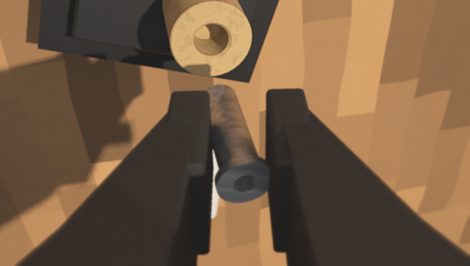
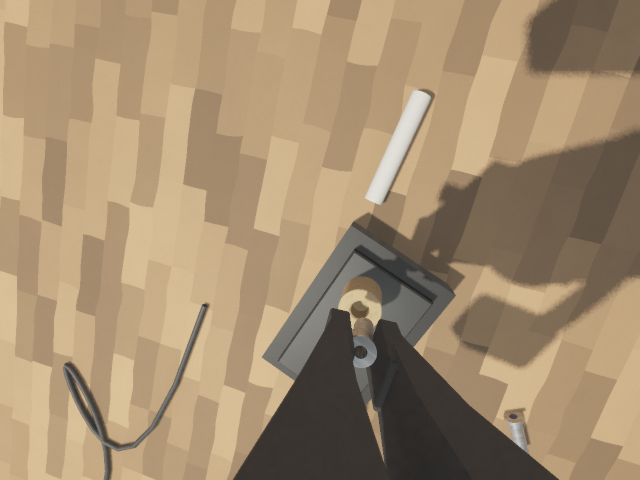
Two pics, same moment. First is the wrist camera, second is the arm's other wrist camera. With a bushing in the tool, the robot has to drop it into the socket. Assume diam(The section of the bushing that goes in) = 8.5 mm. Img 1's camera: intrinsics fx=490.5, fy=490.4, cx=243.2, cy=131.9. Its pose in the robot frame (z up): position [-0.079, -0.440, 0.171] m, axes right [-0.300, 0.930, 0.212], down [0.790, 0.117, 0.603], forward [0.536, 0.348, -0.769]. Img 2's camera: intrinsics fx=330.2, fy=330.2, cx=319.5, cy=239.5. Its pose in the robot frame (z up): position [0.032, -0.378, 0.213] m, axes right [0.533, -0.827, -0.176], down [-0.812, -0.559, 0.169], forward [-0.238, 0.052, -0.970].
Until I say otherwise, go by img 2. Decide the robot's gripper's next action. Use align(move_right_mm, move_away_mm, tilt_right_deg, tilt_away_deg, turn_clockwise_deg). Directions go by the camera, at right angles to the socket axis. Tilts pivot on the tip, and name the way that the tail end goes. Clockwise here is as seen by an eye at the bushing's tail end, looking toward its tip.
align(-2.8, 2.2, 1, 5, 0)

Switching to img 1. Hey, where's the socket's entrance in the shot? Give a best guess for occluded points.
(211, 41)

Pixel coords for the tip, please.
(218, 99)

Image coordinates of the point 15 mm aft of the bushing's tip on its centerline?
(232, 143)

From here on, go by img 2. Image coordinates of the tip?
(363, 327)

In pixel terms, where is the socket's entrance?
(359, 310)

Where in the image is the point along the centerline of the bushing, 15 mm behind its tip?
(362, 340)

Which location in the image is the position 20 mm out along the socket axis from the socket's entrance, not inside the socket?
(357, 327)

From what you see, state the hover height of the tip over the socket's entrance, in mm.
23

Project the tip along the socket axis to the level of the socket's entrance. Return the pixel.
(365, 307)

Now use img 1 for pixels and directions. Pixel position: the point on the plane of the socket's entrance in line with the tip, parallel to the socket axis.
(203, 51)

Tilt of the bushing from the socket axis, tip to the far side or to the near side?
Near side

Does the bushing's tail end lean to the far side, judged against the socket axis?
Yes
